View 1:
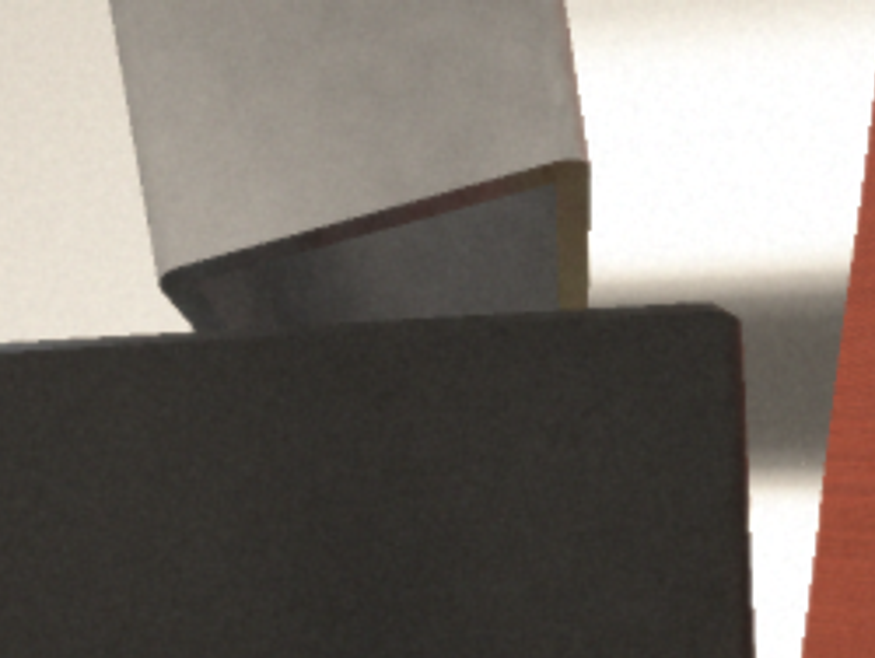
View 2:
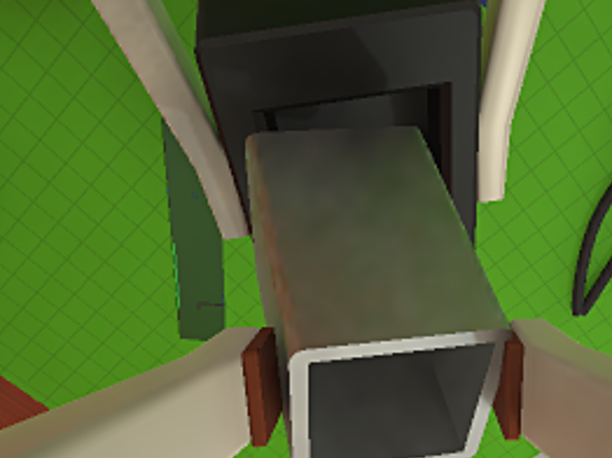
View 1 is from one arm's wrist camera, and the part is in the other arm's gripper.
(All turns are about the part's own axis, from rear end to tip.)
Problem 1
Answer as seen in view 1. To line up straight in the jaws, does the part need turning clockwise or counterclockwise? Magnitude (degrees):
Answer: Clockwise, 7.0°
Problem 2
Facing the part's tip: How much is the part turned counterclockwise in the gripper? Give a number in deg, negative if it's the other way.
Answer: +7.0
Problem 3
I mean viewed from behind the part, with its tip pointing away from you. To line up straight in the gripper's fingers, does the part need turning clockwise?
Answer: No
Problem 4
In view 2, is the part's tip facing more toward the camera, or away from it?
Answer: Away
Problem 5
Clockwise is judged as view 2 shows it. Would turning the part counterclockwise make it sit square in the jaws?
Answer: Yes
